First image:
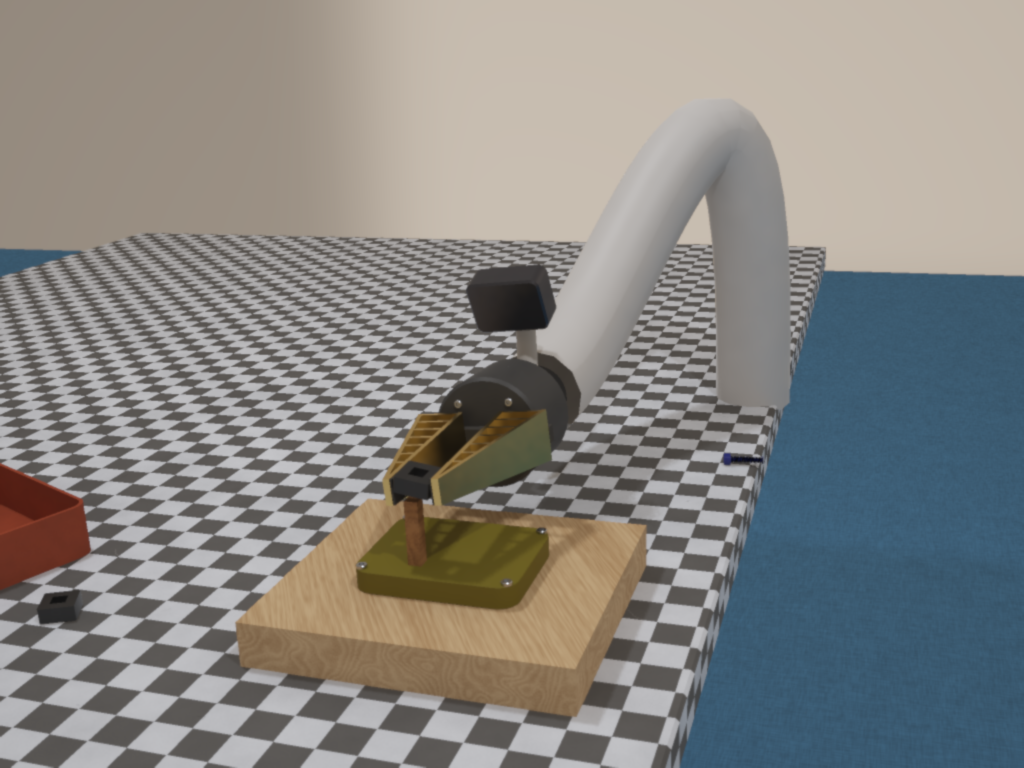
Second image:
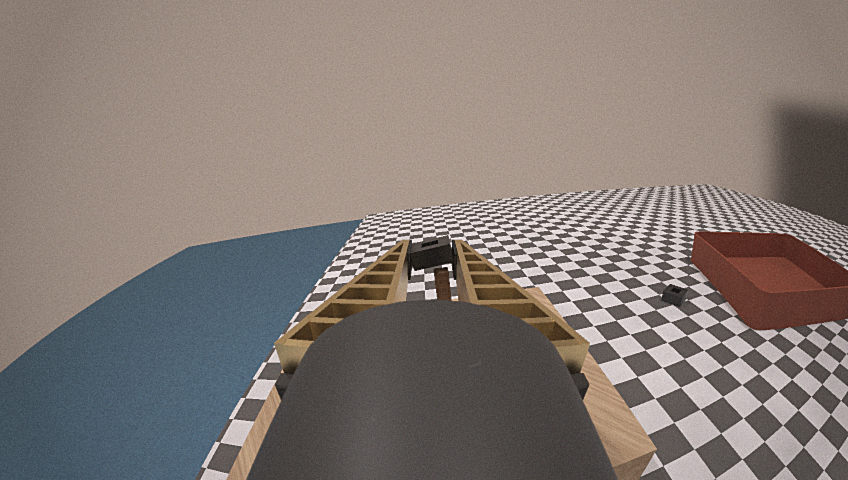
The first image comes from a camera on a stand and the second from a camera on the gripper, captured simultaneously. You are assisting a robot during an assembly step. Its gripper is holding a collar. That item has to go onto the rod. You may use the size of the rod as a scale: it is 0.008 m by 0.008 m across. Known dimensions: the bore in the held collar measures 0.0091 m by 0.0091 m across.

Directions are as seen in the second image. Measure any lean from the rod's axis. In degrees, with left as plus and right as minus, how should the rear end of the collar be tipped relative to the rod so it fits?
-7°
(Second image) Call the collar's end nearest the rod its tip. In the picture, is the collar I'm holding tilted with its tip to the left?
No
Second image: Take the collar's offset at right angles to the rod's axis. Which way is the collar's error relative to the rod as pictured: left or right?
Left
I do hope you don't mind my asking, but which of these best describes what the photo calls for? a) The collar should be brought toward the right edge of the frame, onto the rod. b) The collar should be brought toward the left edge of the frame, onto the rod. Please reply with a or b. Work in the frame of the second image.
a
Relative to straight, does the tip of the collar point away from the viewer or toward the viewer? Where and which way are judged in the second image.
toward
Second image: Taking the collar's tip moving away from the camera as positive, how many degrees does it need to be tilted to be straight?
4°
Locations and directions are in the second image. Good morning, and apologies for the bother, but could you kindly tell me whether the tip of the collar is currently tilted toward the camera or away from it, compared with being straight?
Toward
